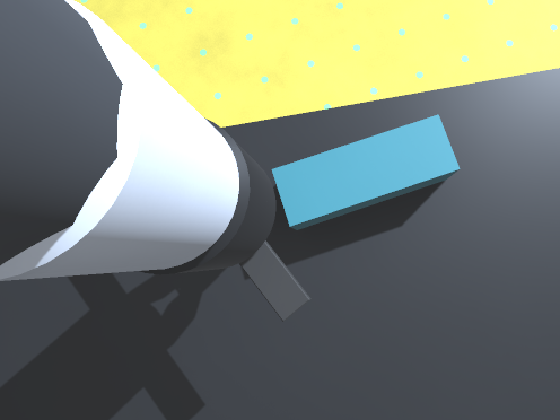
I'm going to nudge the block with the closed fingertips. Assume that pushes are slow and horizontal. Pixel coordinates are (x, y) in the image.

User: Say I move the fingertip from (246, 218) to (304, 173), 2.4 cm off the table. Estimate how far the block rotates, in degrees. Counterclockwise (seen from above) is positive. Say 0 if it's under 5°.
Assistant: -9
